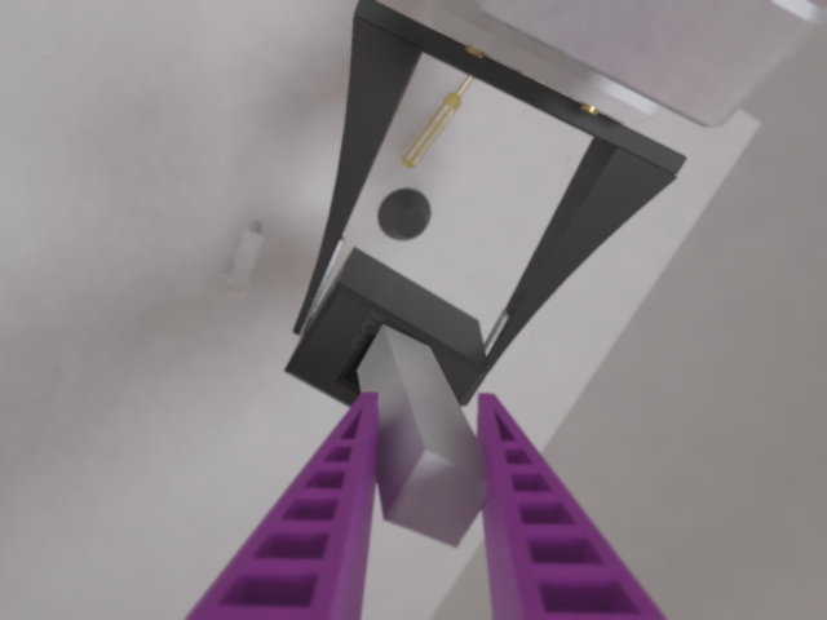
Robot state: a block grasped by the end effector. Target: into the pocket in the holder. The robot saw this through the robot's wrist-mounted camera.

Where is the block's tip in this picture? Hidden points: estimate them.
(393, 357)
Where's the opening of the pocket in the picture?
(379, 373)
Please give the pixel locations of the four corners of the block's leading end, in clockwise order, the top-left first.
(383, 327), (425, 347), (402, 386), (360, 367)
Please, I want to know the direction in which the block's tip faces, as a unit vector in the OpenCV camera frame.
[-0.14, -0.28, 0.95]
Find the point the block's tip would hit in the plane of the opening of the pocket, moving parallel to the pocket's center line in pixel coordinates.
(393, 352)
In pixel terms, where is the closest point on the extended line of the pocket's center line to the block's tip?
(378, 378)
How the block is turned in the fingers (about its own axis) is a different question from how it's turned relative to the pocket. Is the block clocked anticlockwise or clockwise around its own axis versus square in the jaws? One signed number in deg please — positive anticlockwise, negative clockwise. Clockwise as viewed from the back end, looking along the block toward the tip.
-29
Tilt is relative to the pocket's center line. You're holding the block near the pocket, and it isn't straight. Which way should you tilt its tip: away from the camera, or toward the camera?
toward
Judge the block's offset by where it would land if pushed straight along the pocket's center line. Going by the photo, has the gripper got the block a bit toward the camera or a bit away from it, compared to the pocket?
A bit toward the camera, 7.9 mm.
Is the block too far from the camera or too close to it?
Too close to the camera, by 7.9 mm.
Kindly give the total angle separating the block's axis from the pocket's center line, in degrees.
11°
